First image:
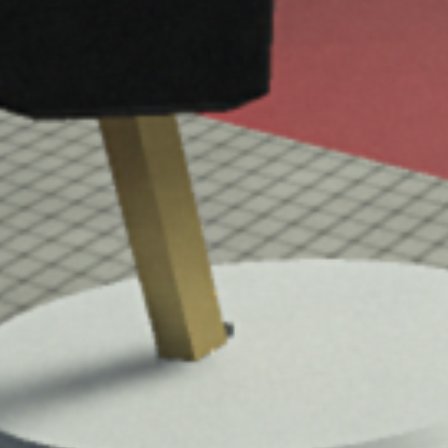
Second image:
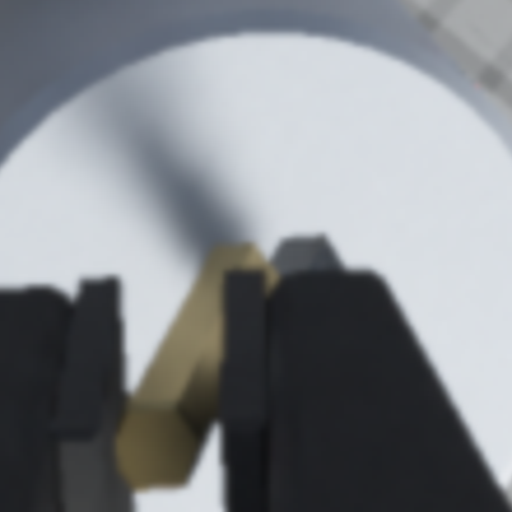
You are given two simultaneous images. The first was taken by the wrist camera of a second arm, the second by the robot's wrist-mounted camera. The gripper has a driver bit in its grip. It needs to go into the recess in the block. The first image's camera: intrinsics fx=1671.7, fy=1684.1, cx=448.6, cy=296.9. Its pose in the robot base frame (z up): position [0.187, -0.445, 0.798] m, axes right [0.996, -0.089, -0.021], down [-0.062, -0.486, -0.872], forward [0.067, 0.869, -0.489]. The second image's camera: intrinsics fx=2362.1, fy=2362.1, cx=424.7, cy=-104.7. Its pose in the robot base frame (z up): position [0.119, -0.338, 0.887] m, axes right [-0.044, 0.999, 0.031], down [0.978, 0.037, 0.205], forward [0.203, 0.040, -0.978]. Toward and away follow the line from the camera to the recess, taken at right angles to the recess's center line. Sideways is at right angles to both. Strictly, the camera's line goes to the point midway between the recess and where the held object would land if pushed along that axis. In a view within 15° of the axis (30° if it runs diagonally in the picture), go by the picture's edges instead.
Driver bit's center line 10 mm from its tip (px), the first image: [162, 221]
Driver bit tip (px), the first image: [192, 342]
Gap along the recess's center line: 0.0008 m
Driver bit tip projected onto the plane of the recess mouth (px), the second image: [236, 273]
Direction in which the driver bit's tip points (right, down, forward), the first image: [0.11, 0.82, 0.57]
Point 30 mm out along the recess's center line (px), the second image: [408, 467]

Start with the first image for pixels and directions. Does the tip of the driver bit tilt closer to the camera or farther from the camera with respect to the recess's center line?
Farther

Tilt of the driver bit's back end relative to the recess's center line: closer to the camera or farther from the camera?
Closer
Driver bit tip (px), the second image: [238, 277]

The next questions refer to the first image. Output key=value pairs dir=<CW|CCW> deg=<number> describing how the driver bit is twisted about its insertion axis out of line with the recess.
dir=CCW deg=5.2

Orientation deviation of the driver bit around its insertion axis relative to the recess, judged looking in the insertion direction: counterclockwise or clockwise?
counterclockwise

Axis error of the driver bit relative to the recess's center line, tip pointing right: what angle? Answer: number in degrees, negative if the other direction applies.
+7.0

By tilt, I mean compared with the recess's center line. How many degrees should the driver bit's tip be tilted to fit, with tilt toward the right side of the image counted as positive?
-7.0°
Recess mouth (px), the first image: [198, 332]
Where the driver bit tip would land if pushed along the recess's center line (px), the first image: [193, 353]
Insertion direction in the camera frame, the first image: [0.04, 0.95, 0.30]
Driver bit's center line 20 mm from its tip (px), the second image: [194, 369]
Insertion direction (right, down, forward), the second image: [-0.24, -0.21, 0.95]

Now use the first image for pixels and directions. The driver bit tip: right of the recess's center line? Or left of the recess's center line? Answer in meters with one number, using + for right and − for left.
-0.0005

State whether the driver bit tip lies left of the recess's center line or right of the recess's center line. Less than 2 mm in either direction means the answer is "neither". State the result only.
neither
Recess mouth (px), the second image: [304, 271]

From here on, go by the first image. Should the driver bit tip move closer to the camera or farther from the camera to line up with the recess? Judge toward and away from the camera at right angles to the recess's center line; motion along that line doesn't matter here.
Farther

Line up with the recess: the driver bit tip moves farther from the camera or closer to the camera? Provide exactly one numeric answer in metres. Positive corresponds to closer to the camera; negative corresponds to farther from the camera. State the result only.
-0.0045
